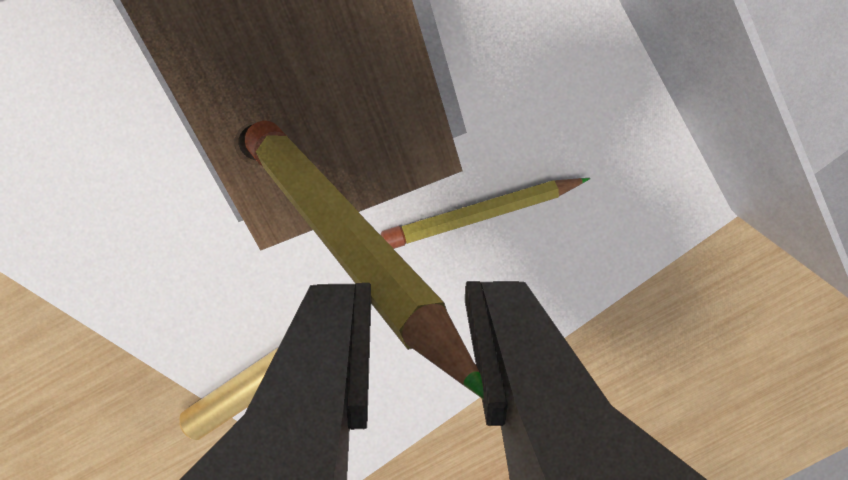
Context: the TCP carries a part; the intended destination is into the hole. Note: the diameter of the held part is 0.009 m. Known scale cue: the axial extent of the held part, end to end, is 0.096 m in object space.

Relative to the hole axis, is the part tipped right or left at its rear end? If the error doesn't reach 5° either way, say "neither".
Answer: Right
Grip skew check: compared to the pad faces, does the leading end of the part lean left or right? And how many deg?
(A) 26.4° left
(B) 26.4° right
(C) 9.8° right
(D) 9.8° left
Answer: A
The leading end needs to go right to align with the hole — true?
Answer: No
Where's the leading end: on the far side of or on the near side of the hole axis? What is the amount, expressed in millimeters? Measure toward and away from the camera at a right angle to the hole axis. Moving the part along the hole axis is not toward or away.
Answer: Near side, 4 mm
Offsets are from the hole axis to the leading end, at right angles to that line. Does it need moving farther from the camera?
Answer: Yes.
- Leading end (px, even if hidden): (262, 137)
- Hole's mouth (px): (258, 143)
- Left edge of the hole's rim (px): (238, 144)
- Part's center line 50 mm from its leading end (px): (346, 234)
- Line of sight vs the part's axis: 26.3°
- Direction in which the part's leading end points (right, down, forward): [-0.49, -0.47, 0.74]
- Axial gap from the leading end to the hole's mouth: 6 mm
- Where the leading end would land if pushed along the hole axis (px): (261, 128)
